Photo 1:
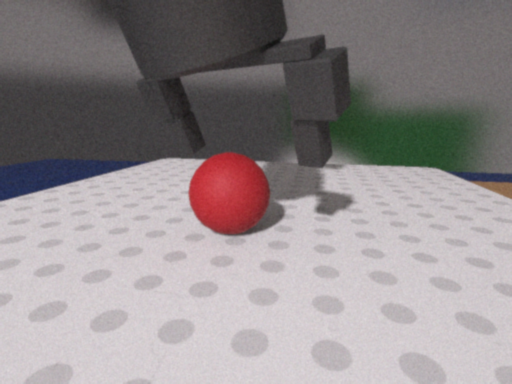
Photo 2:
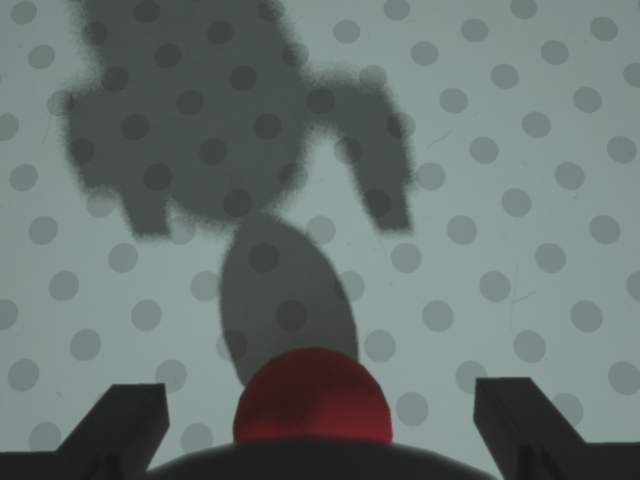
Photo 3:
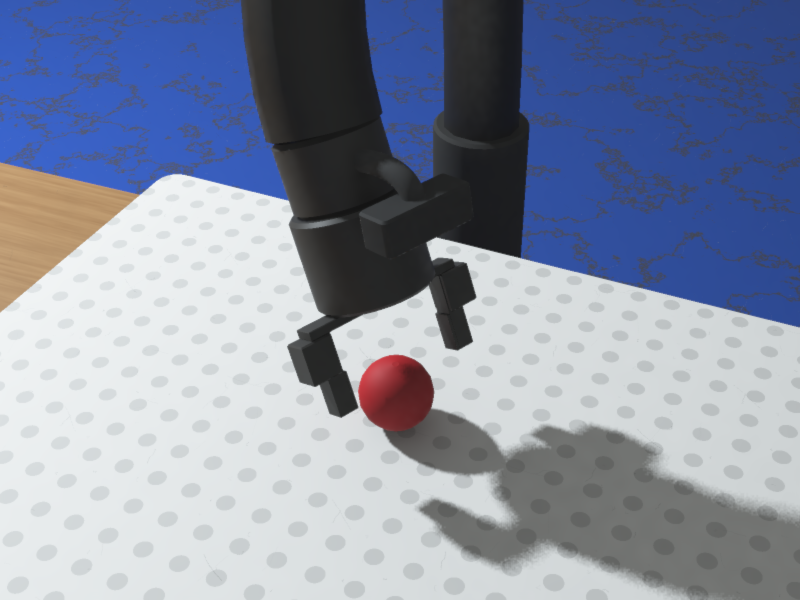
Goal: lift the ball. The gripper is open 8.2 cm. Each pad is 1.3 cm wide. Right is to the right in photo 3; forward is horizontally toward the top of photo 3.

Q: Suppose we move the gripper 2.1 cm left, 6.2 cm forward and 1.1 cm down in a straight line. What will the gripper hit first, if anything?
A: Nothing
